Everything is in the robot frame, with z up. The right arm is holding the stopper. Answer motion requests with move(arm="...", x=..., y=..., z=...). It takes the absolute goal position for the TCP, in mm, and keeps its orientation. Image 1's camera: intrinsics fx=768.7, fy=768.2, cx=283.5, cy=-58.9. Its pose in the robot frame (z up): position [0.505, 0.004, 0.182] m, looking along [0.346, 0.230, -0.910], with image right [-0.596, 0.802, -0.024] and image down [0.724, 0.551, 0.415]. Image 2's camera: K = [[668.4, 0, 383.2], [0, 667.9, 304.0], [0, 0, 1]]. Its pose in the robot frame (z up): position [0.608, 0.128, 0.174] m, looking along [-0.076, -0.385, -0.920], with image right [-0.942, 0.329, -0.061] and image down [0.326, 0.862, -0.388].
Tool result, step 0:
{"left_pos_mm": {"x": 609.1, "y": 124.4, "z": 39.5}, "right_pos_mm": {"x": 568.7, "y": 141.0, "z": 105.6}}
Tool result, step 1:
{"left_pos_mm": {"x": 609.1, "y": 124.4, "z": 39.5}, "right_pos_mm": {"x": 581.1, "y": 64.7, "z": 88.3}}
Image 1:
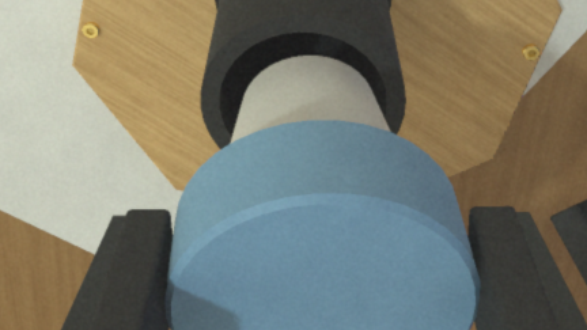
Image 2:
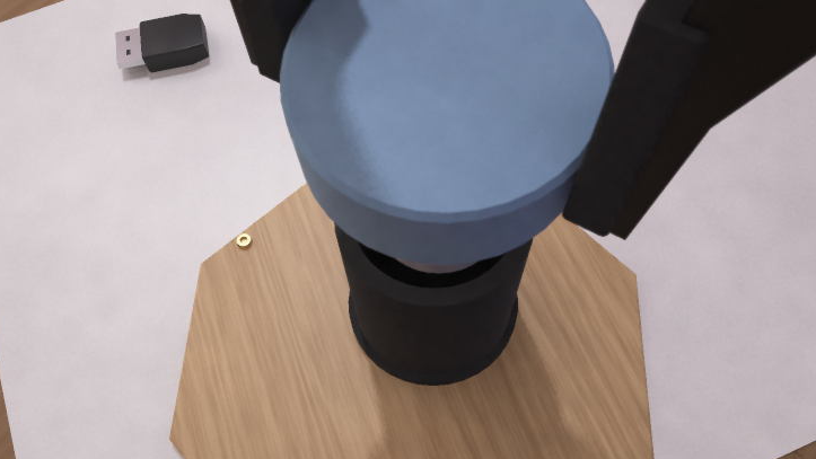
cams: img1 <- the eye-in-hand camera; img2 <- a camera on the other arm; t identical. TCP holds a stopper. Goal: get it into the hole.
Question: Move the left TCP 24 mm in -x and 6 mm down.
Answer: move(arm="left", x=585.1, y=124.4, z=33.5)
